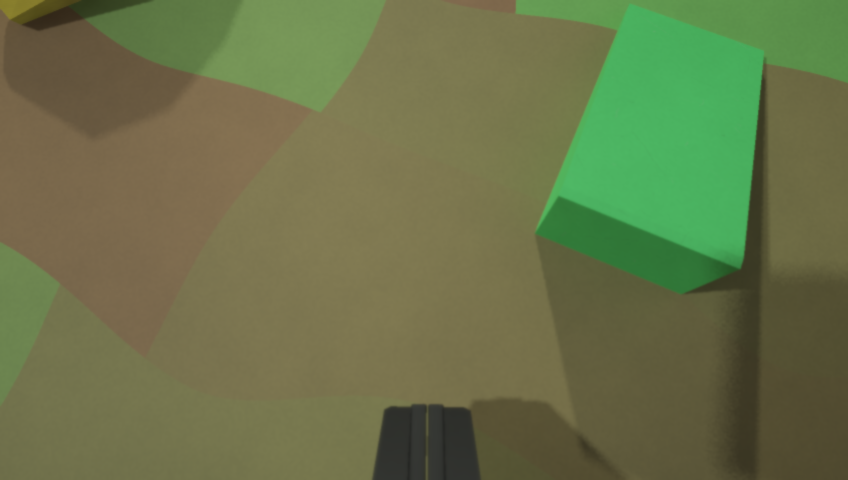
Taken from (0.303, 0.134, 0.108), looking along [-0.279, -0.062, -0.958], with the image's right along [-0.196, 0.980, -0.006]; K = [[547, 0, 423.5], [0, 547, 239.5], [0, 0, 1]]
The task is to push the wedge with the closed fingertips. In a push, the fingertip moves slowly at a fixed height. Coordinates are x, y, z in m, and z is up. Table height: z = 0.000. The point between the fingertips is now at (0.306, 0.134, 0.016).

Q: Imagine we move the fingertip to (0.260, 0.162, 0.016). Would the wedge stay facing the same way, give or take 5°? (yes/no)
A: yes

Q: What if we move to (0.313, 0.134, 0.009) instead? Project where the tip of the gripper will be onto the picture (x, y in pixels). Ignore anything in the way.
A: (419, 465)

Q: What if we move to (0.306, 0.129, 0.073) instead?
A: (344, 444)

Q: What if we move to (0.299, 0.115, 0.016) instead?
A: (320, 353)

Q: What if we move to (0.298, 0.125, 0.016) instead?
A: (378, 360)
